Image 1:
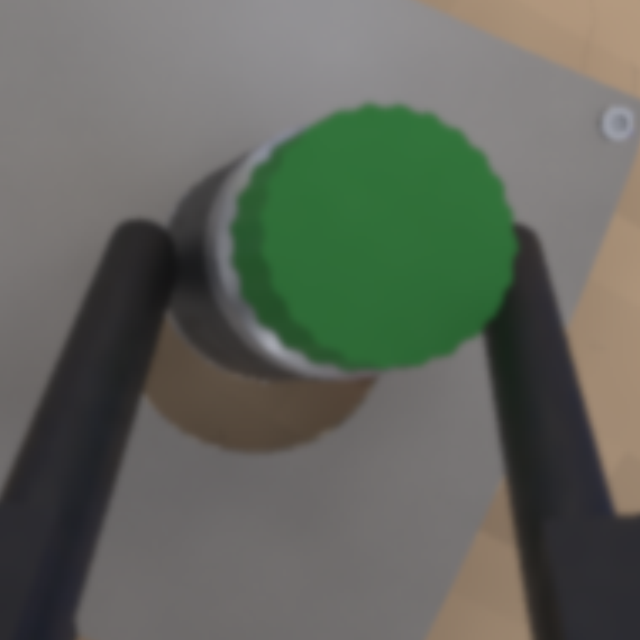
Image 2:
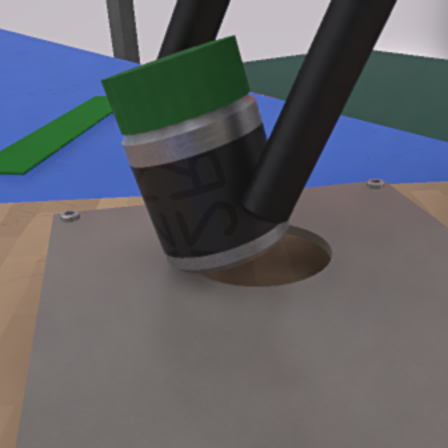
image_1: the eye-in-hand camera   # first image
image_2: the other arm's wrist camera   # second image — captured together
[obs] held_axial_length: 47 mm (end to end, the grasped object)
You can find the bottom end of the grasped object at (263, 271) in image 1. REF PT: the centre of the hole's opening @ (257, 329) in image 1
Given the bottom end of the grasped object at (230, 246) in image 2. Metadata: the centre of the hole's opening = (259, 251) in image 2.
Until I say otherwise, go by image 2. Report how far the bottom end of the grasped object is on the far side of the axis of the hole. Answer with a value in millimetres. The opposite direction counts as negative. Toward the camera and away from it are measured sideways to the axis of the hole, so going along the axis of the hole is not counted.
-5.2
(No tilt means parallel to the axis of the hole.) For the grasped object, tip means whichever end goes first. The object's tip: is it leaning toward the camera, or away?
toward
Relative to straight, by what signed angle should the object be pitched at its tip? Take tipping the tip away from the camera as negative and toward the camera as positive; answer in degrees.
-4.2°
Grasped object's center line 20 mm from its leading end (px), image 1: (311, 258)
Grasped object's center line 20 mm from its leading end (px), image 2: (205, 173)
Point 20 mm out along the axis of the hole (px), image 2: (258, 180)
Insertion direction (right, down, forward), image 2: [0.02, 0.84, 0.54]
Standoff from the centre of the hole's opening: 4.1 mm
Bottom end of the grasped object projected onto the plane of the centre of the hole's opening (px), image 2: (230, 260)
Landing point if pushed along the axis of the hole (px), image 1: (260, 269)
